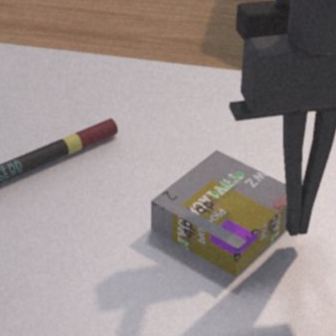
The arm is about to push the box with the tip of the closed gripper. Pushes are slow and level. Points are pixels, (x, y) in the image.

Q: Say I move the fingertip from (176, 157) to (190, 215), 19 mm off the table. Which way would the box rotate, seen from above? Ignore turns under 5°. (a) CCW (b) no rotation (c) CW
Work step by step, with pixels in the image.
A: In the image, it goes mostly down.
The center of mass is at (225, 210).
The push's line passes left of the center of mass.
Pushing down, left of the center of mass, turns it counterclockwise.
Answer: a
